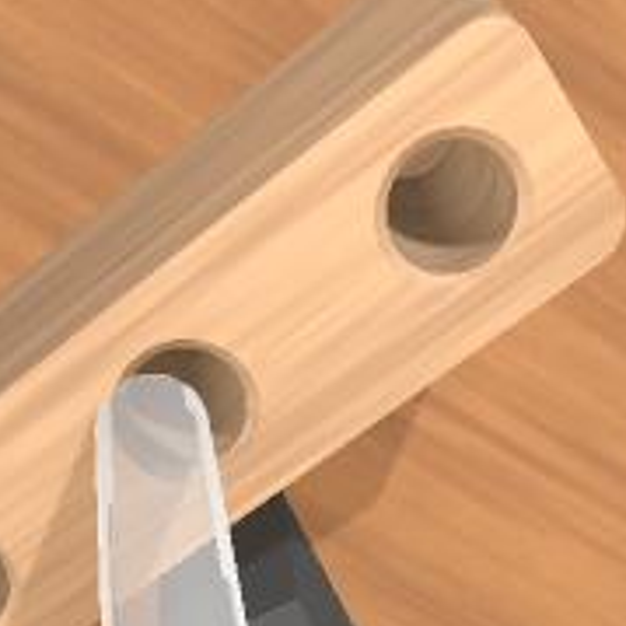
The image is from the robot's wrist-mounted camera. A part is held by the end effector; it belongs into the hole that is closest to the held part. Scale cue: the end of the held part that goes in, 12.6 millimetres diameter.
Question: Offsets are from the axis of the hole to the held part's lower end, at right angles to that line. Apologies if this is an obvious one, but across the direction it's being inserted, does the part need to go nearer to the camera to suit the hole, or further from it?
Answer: nearer
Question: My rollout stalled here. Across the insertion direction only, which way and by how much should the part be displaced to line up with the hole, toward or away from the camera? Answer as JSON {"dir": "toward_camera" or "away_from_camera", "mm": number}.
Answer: {"dir": "toward_camera", "mm": 1.3}
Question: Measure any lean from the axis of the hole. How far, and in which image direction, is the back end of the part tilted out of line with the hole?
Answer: 2° to the right
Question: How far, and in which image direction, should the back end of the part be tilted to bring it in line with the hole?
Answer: 2° to the left
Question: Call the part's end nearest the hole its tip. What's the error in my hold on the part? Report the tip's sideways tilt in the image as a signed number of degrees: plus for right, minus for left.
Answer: -2°
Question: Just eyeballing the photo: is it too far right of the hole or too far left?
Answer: It's too far left.
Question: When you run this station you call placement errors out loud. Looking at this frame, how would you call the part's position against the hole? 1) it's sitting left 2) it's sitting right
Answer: 1
